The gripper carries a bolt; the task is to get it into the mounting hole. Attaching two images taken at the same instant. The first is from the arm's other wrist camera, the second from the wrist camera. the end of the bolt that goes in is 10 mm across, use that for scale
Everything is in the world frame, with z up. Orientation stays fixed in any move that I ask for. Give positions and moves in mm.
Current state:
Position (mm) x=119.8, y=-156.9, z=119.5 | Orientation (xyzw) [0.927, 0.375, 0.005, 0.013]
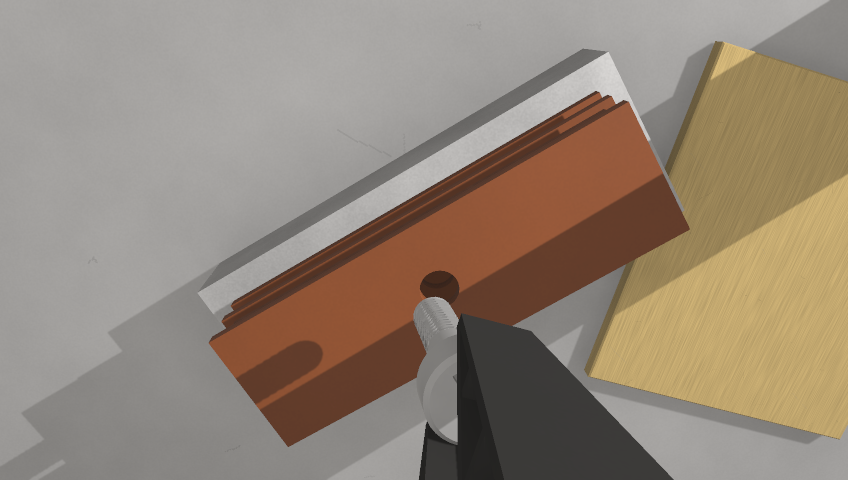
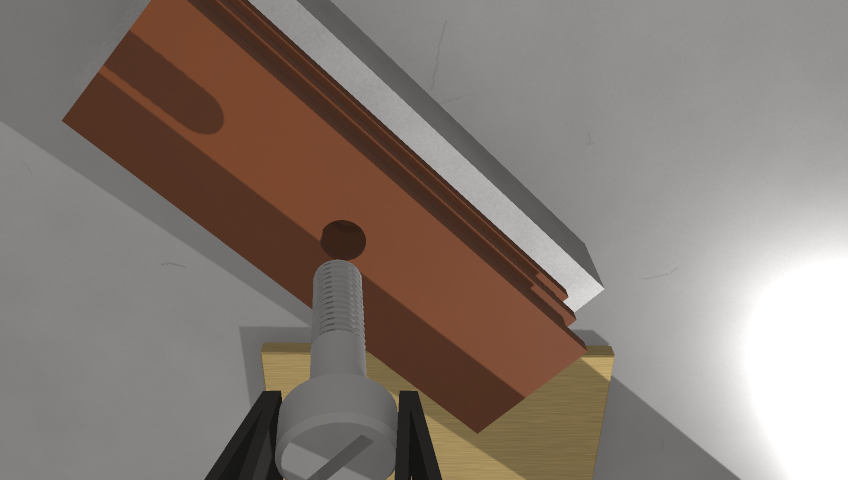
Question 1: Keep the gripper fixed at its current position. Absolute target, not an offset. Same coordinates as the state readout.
x=119.8, y=-156.9, z=119.5

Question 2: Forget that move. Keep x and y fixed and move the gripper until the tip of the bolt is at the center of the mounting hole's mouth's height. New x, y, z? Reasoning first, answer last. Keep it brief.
Now at x=119.8, y=-156.9, z=119.5
Move by x=0.0, y=0.0, z=-23.2
x: 119.8 + 0.0 = 119.8
y: -156.9 + 0.0 = -156.9
z: 119.5 - 23.2 = 96.3
=> x=119.8, y=-156.9, z=96.3
